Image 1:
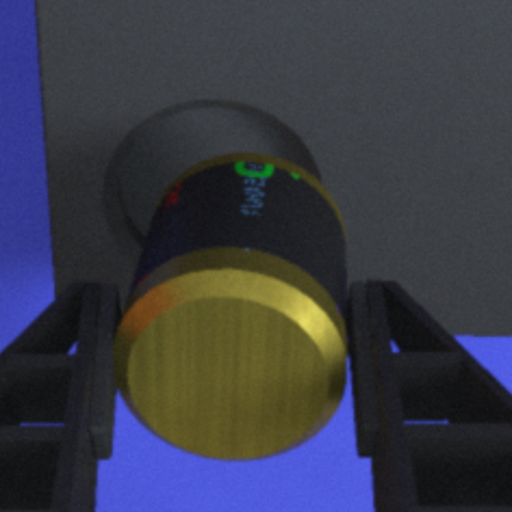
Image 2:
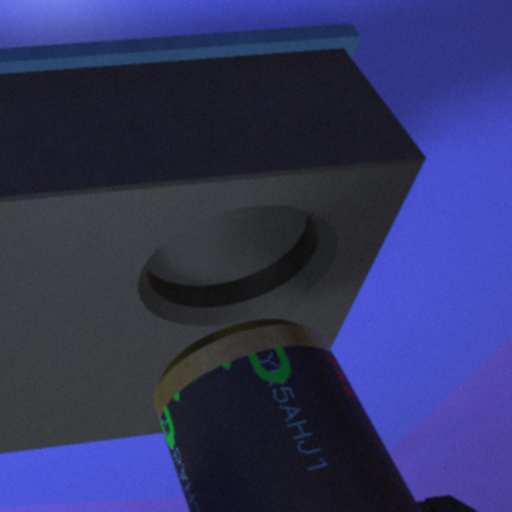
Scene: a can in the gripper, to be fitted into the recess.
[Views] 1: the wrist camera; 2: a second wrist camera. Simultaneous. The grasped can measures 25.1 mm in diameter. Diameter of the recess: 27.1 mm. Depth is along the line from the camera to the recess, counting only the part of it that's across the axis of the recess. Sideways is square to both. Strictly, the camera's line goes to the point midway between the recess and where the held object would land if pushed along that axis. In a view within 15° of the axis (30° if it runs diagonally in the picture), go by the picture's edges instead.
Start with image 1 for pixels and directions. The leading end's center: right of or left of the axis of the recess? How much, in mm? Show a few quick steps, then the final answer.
Leading end at [248, 234], recess at [212, 202]
Gap along the axis ≈ 12.5 mm
Pushed straight in, it lands at [247, 191]
Its miss has a component of 34.9 px right
Scale that way ≈ 7.13 px/mm
Offset = 34.9 / 7.13 = 4.9 mm
Answer: 4.9 mm right
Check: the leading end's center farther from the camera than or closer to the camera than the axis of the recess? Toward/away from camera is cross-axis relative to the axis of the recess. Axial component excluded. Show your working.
Image 1: leading end at [248, 234], recess at [212, 202]
Image 2: leading end at [234, 361], recess at [237, 270]
Let g be the gap along the axis, d the offset away from image 1's camera, and s the offset to the right in image 1
s ≈ 4.9 mm
In image 1 it looks 3.9 mm out along the axis: 0.46 g + 0.89 d - 0.03 s = 3.9
In image 2 it looks 10.9 mm out along the axis: 0.87 g - 0.45 d - 0.18 s = 10.9
Solving: g = 12.5 mm, d = -1.9 mm
Answer: Closer
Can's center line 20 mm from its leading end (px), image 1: [236, 317]
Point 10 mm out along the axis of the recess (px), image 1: [211, 237]
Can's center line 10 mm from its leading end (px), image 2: [267, 438]
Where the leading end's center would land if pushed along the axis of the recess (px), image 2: [204, 280]
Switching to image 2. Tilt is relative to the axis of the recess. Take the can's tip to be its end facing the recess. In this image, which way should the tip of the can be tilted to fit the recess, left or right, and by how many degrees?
Right, 4 degrees
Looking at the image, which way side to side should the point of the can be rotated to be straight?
Right
